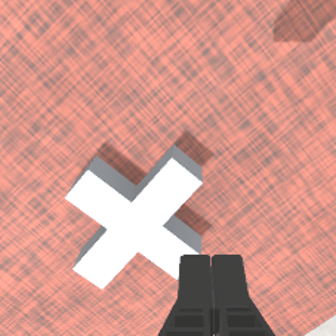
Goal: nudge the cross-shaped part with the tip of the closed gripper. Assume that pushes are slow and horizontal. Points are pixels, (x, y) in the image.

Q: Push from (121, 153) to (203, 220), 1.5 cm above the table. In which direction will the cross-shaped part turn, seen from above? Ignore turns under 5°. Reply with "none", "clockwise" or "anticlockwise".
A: clockwise
